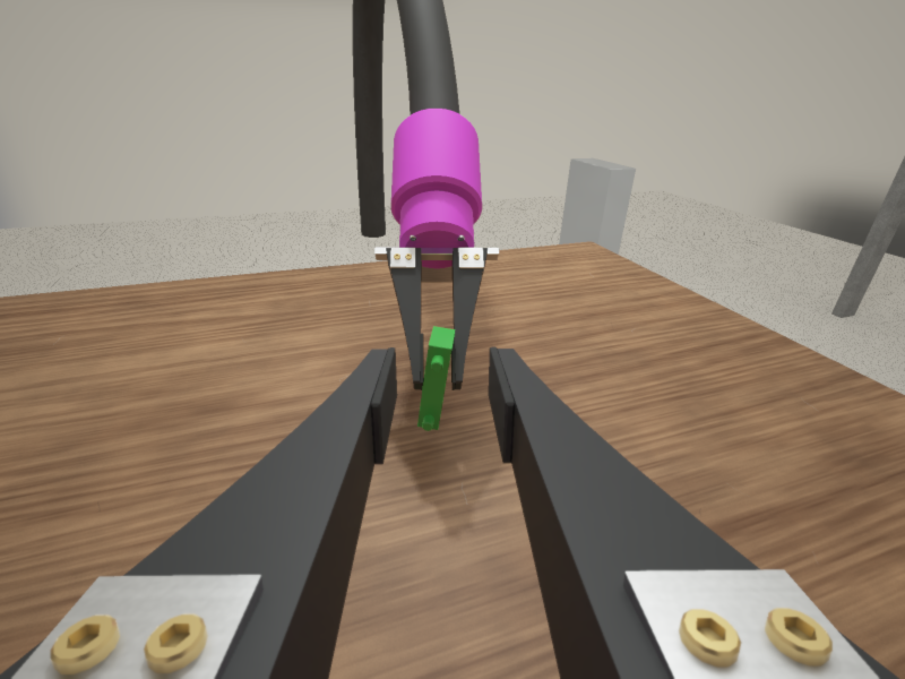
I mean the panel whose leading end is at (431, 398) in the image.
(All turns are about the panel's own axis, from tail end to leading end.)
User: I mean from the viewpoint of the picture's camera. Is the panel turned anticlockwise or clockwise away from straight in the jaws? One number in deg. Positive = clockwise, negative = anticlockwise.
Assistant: 7.3
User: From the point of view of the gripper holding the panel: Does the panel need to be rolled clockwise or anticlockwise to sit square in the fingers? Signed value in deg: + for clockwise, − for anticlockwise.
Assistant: 7.3
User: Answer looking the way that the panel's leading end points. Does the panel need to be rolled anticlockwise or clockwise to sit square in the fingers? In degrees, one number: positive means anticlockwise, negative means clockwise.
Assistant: -7.3
